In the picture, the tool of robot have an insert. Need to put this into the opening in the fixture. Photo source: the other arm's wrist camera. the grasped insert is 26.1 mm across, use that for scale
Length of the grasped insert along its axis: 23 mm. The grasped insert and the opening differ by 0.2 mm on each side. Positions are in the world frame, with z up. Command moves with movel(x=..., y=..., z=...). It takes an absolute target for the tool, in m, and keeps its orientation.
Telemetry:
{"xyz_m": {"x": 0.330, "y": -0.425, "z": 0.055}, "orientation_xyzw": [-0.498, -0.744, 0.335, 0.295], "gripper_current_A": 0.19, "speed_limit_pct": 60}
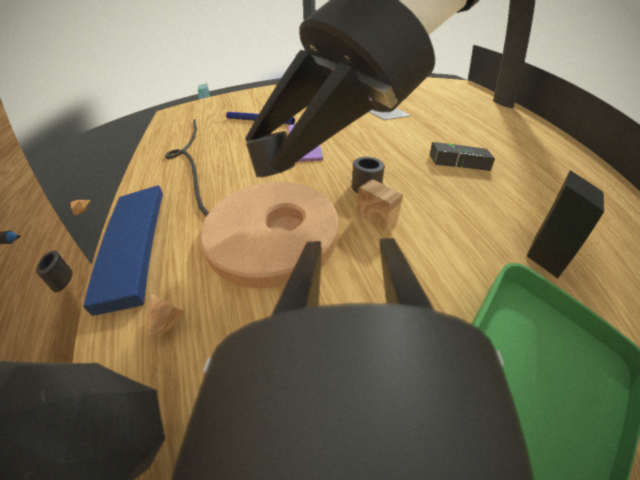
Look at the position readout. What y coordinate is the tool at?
-0.425
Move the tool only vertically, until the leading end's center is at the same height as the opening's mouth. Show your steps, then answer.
Now at {"x": 0.330, "y": -0.425, "z": 0.055}
Move by {"x": 0.000, "y": 0.000, "z": -0.031}
x: 0.330 + 0.000 = 0.330
y: -0.425 + 0.000 = -0.425
z: 0.055 - 0.031 = 0.024
Final answer: movel(x=0.330, y=-0.425, z=0.024)
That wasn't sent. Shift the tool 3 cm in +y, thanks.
movel(x=0.330, y=-0.395, z=0.055)
